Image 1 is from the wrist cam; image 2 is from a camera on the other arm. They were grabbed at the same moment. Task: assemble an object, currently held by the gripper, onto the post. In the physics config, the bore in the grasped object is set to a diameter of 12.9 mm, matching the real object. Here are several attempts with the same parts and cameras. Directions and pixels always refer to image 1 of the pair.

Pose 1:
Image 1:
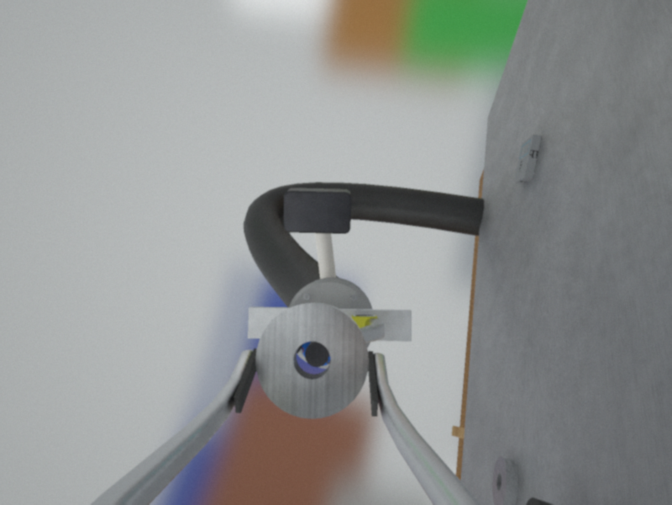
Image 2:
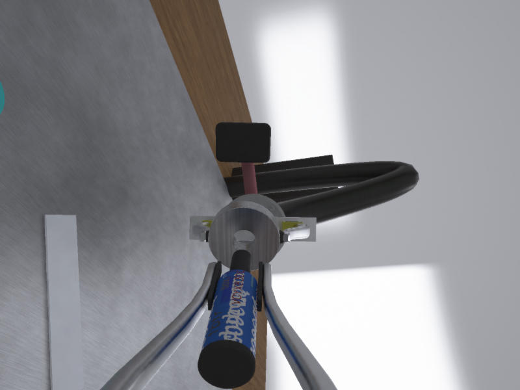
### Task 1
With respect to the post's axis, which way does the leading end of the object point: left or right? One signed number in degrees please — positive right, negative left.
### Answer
0

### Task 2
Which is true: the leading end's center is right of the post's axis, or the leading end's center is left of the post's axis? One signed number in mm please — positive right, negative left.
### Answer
0.0

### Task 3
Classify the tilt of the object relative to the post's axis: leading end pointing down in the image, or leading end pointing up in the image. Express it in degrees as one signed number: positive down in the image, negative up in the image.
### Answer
0
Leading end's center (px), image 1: (314,355)
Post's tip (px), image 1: (316,354)
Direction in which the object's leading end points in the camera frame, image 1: [0.02, 0.09, 1.00]

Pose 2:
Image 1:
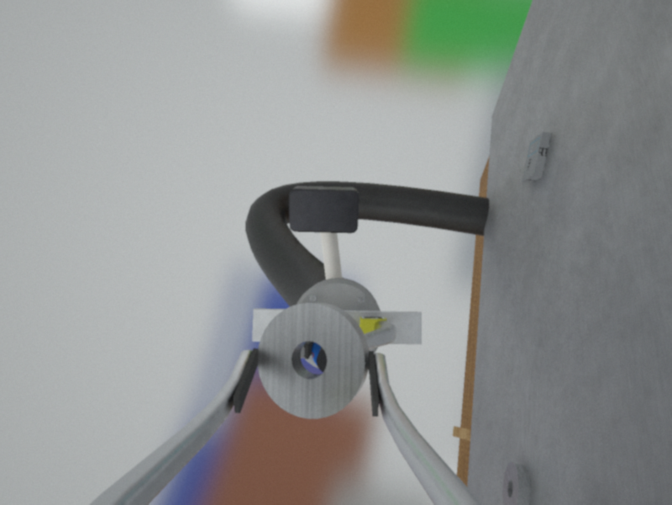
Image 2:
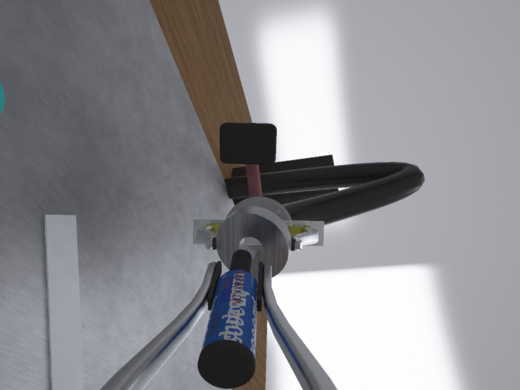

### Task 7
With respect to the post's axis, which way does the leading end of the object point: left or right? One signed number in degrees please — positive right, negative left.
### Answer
14

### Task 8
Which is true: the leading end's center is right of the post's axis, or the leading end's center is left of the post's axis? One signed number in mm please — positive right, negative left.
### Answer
-4.2

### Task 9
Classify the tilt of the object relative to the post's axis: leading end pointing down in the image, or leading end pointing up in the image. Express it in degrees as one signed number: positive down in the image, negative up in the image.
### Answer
0
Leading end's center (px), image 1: (317,356)
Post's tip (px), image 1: (329,360)
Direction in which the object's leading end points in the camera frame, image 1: [0.26, 0.09, 0.96]
